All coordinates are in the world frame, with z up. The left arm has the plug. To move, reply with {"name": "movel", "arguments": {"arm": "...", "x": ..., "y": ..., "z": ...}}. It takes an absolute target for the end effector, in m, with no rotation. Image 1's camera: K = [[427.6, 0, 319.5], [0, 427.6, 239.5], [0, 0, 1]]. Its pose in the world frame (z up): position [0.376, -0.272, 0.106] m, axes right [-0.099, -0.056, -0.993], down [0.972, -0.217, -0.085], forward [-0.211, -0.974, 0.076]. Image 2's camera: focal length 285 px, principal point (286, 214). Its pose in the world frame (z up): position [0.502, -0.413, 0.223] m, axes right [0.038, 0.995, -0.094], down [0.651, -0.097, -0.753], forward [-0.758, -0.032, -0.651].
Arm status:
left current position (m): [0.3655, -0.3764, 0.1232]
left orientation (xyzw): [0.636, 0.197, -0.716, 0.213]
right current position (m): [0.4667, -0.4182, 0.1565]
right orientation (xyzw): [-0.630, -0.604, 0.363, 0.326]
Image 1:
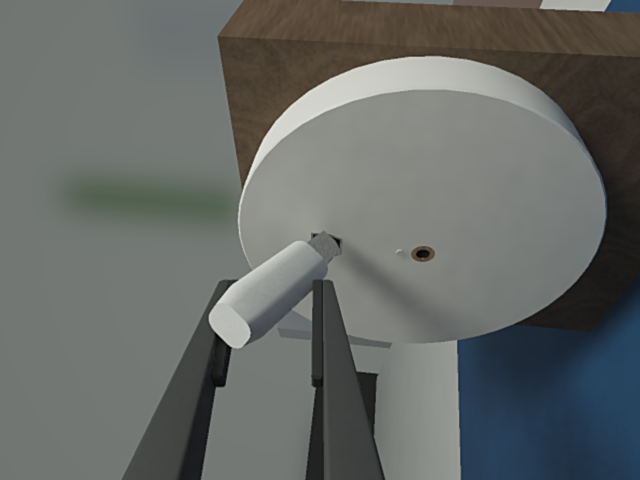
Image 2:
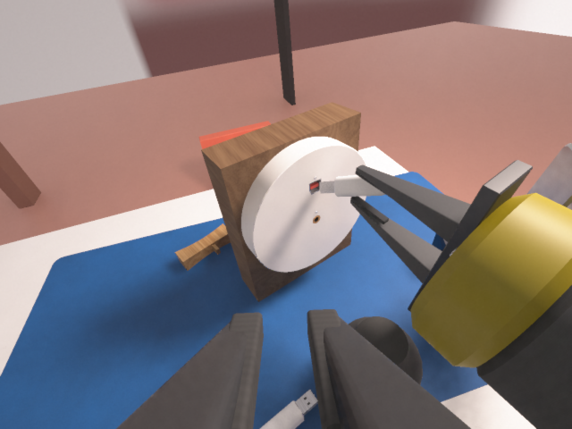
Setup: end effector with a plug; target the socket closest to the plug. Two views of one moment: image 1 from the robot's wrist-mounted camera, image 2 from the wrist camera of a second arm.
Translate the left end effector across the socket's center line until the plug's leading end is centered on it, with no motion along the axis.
{"name": "movel", "arguments": {"arm": "left", "x": 0.3672, "y": -0.3791, "z": 0.1234}}
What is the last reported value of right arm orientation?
[-0.630, -0.604, 0.363, 0.326]
